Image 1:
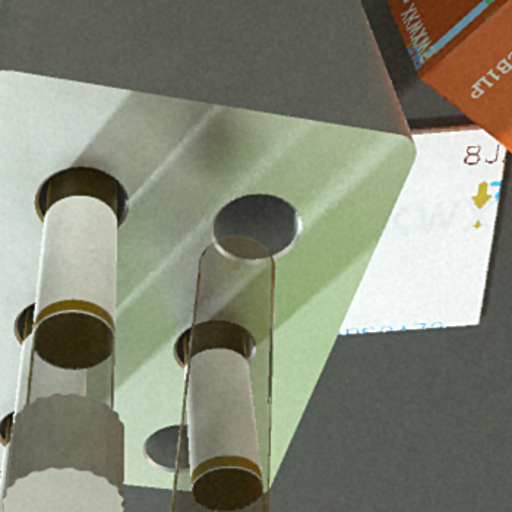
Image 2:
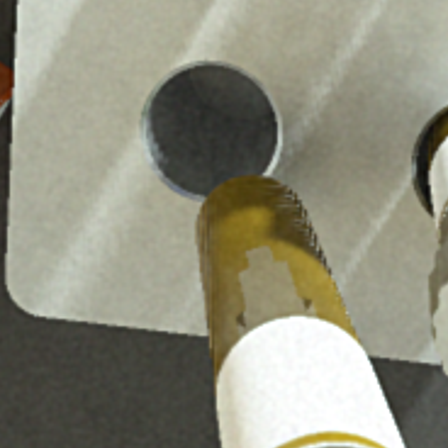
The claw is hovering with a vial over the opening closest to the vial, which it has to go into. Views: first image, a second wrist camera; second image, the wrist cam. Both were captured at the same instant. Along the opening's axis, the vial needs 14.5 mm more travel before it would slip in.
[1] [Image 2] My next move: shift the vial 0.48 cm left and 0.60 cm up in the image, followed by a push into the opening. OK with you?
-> Not yet. Swing the vial's tail end 7° left, pivoting on its tip. Then make that move, and push it straight in.
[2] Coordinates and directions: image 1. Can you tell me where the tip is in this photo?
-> [237, 262]
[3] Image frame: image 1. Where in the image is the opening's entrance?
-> [256, 229]
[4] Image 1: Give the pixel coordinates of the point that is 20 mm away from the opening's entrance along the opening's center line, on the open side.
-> [270, 322]
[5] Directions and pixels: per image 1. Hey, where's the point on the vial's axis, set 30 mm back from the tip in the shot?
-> [225, 434]
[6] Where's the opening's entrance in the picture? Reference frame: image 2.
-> [211, 132]
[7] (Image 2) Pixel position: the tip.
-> [252, 228]
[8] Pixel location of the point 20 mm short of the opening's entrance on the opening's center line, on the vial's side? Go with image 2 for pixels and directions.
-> [191, 177]
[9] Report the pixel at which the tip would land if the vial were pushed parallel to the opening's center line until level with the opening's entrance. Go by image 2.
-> [262, 193]
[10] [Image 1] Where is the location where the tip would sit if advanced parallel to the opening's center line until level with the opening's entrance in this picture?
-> [229, 197]
